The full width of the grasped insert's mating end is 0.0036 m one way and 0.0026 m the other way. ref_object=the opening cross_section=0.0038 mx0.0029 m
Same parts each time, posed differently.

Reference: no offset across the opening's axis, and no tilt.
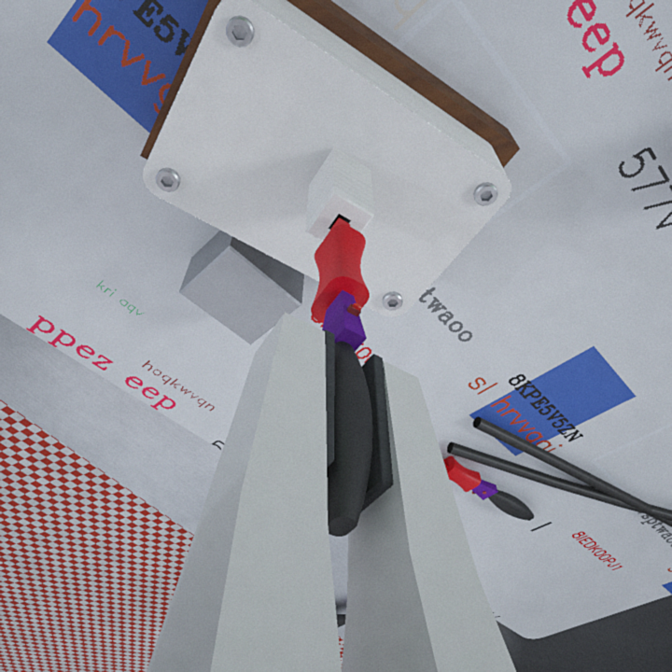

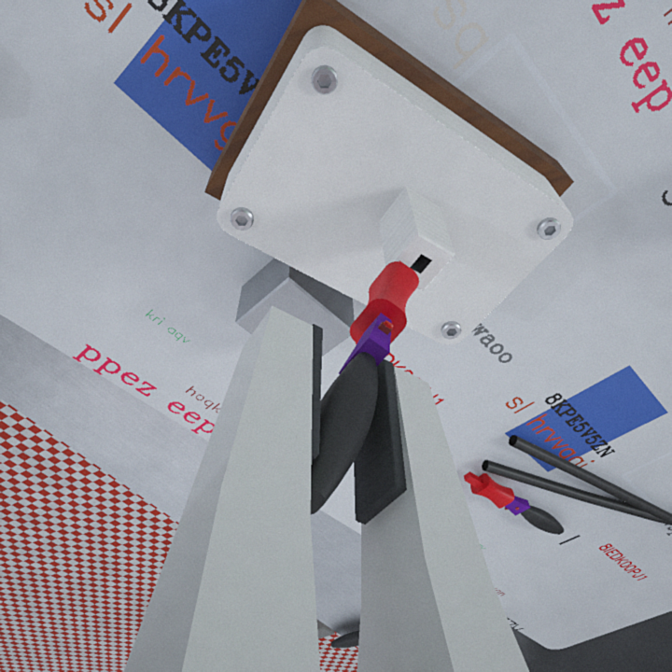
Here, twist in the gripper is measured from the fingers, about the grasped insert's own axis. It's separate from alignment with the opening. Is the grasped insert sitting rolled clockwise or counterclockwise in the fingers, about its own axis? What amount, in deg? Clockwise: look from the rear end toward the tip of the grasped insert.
0°
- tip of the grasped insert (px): (399, 270)

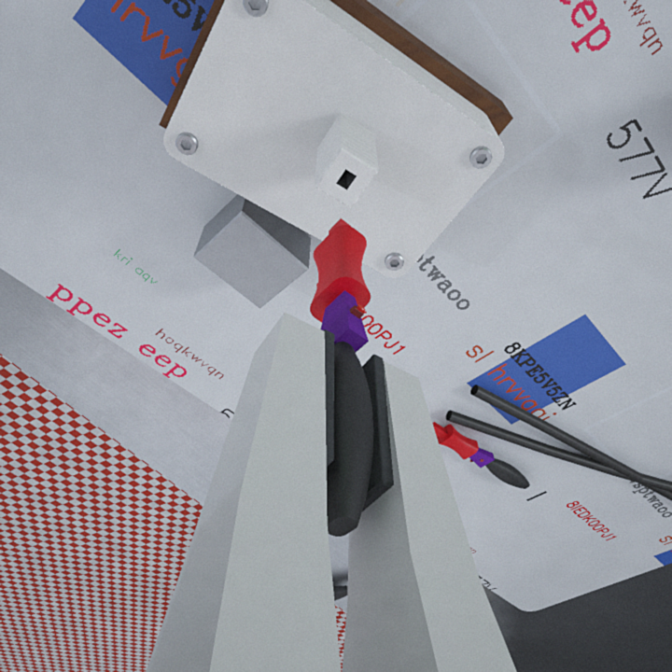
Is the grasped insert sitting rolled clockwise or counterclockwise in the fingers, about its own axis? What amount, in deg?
8° clockwise
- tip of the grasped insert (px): (339, 227)

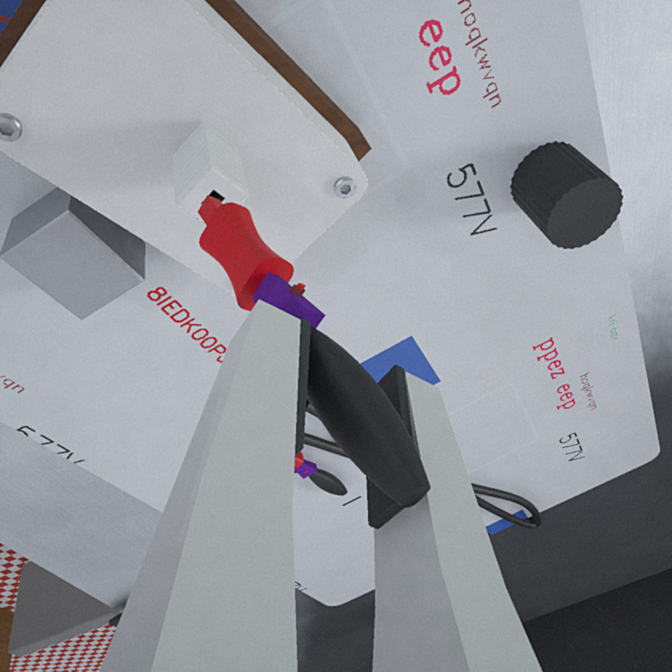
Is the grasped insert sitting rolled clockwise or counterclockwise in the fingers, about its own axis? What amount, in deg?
3° clockwise
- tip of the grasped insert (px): (208, 205)

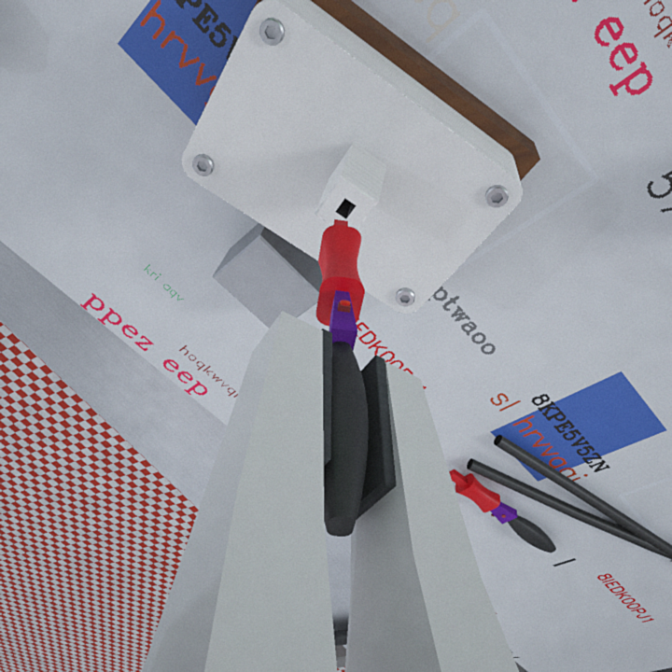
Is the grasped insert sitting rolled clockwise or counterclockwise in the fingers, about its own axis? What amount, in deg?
24° counterclockwise
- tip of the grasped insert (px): (339, 227)

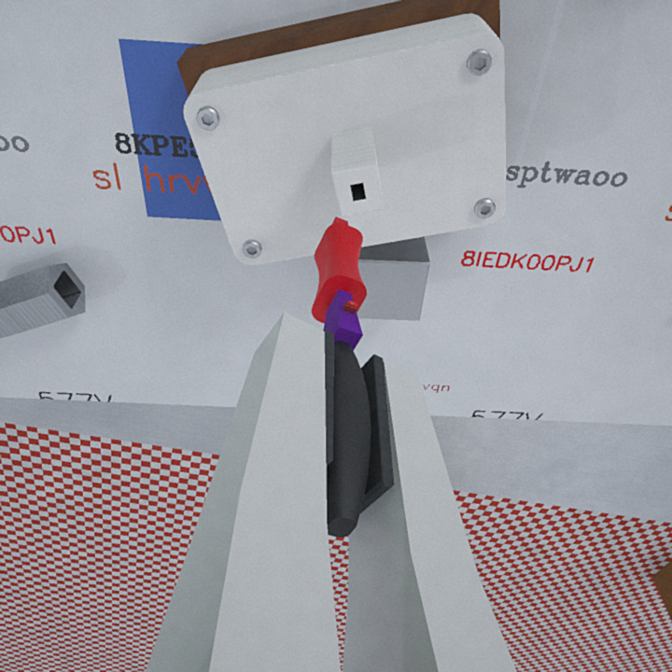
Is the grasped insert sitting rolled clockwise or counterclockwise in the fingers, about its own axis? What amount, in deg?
9° counterclockwise
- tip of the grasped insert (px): (338, 226)
